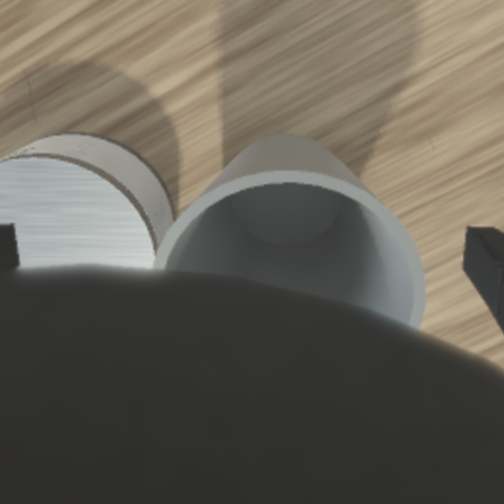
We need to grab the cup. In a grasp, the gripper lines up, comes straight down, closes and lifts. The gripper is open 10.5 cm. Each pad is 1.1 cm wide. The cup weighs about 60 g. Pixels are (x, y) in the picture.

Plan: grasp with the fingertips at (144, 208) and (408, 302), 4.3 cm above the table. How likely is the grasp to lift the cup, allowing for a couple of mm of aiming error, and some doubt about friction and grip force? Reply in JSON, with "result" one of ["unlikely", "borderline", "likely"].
{"result": "likely"}
